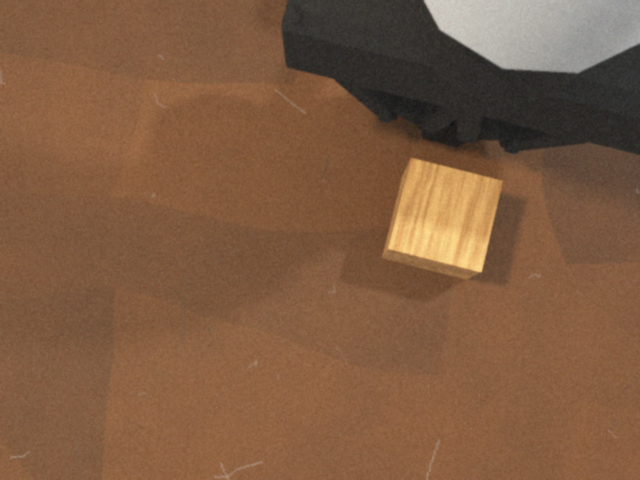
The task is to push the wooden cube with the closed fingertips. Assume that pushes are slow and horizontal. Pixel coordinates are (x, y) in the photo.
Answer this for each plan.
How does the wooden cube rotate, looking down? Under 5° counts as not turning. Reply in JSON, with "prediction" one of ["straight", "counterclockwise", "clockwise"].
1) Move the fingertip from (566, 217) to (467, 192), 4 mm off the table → {"prediction": "counterclockwise"}
